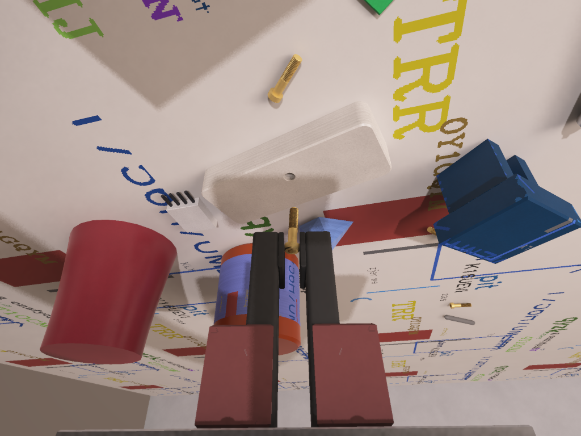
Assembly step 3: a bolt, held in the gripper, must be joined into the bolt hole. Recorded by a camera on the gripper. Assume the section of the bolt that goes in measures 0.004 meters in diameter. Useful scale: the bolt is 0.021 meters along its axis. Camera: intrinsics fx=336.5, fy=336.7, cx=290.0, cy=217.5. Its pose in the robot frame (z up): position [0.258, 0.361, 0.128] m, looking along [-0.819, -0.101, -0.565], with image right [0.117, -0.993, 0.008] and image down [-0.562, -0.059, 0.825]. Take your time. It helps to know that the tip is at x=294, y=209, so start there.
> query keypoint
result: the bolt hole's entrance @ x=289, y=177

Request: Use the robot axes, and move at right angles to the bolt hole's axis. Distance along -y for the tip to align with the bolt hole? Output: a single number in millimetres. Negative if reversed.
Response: -1
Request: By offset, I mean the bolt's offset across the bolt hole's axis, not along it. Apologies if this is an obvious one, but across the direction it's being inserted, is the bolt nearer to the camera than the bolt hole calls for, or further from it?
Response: nearer
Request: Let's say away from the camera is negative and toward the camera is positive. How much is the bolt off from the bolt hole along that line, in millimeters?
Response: +7 mm
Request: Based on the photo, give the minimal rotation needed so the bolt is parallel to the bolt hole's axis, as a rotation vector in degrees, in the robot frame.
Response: [4, 1, 0]
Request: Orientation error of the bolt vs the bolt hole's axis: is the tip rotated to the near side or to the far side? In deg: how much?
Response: 0°
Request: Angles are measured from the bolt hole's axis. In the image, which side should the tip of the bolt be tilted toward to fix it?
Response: Left
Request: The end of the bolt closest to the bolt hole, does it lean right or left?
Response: It leans right.
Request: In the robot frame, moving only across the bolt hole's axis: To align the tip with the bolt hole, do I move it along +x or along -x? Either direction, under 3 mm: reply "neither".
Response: -x
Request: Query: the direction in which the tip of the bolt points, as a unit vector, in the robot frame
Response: [0.01, -0.06, -1.00]
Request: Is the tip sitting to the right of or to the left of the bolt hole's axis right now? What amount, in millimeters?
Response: right, 2 mm
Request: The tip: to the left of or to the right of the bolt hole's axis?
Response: right
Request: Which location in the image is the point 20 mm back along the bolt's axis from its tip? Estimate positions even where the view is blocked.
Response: x=291, y=249
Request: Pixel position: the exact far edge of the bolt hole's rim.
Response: x=289, y=180
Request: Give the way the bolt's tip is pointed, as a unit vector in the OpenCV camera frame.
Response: [0.05, -0.83, 0.56]
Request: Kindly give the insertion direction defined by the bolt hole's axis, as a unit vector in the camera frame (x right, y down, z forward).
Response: [-0.01, -0.83, 0.56]
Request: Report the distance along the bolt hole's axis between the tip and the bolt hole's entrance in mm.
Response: 25 mm
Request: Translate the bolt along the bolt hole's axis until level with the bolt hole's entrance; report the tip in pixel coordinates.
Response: x=293, y=167
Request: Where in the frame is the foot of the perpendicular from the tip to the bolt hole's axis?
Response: x=289, y=218
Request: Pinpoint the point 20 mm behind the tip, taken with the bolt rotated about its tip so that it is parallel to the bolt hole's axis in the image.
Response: x=294, y=249
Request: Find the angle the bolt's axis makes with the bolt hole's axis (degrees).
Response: 4°
